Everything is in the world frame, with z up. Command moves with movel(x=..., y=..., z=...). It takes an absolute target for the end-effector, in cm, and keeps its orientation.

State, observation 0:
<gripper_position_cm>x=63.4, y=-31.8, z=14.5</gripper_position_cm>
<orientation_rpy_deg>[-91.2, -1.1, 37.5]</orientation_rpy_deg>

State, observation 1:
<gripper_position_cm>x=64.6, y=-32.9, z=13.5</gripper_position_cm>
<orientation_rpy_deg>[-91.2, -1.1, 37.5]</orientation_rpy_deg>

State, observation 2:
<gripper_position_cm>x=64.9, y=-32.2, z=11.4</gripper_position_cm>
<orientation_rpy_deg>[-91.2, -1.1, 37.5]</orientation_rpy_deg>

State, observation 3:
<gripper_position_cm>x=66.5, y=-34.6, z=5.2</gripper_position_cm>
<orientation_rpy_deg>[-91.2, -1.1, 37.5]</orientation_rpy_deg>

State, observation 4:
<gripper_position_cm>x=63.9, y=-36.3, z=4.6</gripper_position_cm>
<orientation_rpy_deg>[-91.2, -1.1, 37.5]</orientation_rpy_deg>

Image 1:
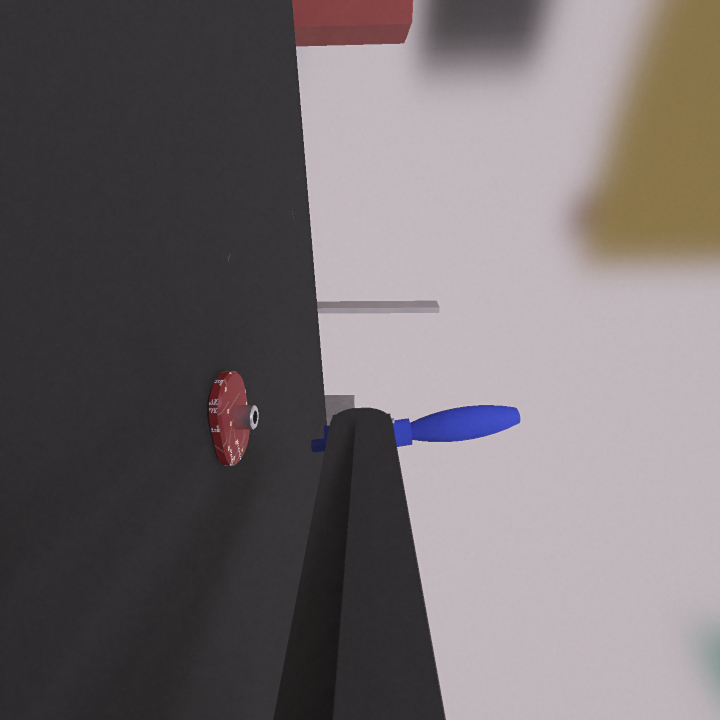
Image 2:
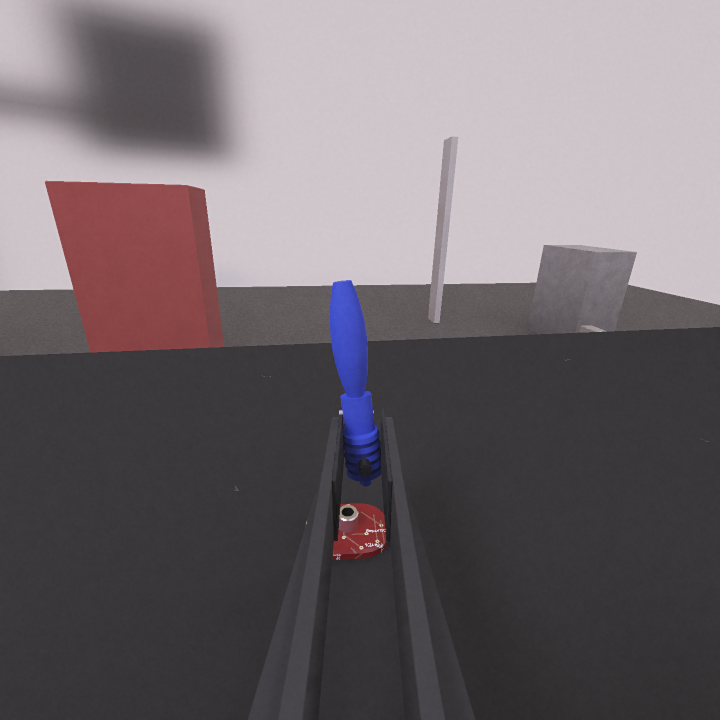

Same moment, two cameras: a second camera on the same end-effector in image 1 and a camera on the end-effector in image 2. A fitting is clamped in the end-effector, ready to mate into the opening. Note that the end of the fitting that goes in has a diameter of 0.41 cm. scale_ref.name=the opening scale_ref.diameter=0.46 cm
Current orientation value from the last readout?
[-91.2, -1.1, 37.5]
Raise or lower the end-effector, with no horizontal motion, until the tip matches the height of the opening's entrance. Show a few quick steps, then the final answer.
Now at x=63.9, y=-36.3, z=4.6
Move by x=0.0, y=0.0, z=-2.0
x: 63.9 + 0.0 = 63.9
y: -36.3 + 0.0 = -36.3
z: 4.6 - 2.0 = 2.6
So: movel(x=63.9, y=-36.3, z=2.6)
